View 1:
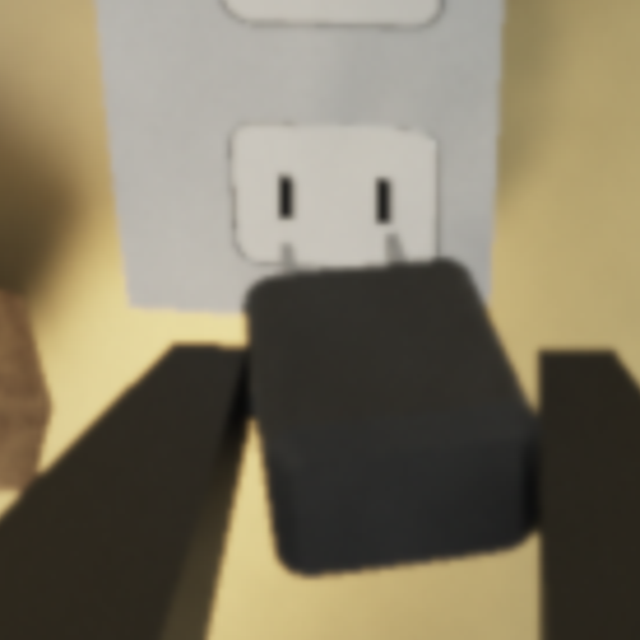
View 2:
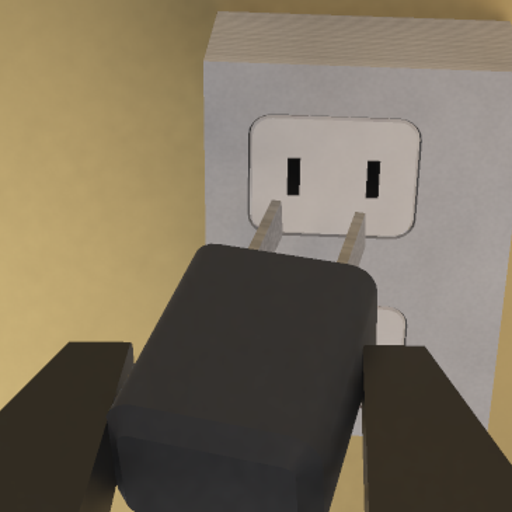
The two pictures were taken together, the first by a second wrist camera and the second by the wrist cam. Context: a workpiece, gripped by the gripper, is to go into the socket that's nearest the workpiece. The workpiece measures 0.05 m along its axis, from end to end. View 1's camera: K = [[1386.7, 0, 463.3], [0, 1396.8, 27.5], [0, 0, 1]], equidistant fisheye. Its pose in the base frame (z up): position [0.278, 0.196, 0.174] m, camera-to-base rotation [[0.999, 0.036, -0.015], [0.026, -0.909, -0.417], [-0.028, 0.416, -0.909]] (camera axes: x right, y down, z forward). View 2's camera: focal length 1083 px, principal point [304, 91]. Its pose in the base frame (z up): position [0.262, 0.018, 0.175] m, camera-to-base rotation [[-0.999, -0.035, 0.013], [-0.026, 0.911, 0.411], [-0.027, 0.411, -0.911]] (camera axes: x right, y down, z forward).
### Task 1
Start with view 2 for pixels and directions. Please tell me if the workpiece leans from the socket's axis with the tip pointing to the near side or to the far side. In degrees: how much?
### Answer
Near side, 7°

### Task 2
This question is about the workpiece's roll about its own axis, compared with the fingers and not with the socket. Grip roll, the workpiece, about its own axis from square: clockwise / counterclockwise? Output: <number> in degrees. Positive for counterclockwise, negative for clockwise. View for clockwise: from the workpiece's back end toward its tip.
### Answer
1

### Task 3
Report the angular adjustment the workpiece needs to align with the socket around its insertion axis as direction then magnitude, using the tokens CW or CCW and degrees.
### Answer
CW 2

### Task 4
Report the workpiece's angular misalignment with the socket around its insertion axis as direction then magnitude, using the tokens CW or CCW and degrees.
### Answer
CCW 2

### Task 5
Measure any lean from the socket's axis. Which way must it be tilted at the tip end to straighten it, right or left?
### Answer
left

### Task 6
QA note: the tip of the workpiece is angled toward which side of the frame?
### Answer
Right

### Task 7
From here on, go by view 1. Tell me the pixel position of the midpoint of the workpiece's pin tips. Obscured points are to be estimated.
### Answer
[339, 260]

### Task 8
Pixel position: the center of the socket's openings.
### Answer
[334, 199]

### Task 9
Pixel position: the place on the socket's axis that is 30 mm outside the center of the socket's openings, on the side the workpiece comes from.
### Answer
[305, 341]

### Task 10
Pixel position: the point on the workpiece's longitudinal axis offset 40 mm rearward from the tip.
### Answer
[393, 448]

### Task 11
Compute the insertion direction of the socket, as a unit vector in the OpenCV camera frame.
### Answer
[0.03, -0.42, 0.91]

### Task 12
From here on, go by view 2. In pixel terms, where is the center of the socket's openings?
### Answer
[333, 178]

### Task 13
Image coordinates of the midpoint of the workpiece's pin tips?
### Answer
[319, 221]

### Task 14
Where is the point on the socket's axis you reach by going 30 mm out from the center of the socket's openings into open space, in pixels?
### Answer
[332, 285]

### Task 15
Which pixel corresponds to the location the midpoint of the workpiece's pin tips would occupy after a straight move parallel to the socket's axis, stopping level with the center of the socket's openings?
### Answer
[320, 177]

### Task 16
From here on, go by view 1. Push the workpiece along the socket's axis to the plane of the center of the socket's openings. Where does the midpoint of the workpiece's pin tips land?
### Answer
[350, 200]
